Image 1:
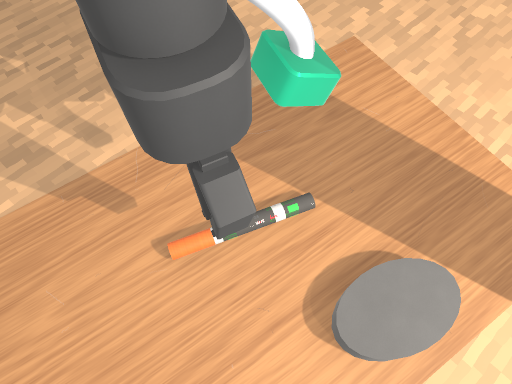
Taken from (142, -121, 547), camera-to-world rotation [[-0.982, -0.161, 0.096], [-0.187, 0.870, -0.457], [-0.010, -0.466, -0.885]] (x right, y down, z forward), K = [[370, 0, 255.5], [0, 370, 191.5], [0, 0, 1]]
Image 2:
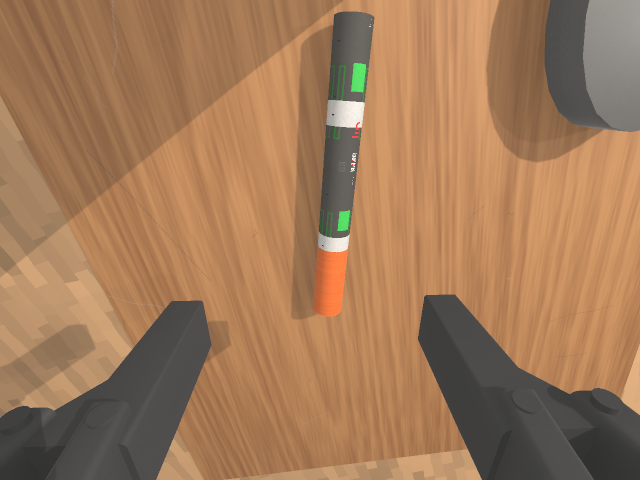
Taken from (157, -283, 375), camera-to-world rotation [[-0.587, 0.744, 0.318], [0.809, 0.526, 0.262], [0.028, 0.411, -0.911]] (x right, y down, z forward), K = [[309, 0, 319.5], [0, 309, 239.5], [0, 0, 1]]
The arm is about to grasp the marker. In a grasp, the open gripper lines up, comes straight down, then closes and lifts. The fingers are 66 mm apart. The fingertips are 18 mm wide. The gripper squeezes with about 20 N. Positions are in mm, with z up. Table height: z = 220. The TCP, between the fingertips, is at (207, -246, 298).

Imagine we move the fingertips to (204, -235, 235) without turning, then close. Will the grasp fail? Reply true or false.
true

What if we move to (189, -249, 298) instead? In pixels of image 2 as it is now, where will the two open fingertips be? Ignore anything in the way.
(227, 278) and (456, 272)

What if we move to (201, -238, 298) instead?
(239, 321) and (452, 315)

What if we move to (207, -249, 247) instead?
(234, 245) and (378, 242)

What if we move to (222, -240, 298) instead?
(201, 361) and (402, 355)

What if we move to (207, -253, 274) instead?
(210, 272) and (386, 268)

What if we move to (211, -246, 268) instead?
(226, 280) and (390, 276)
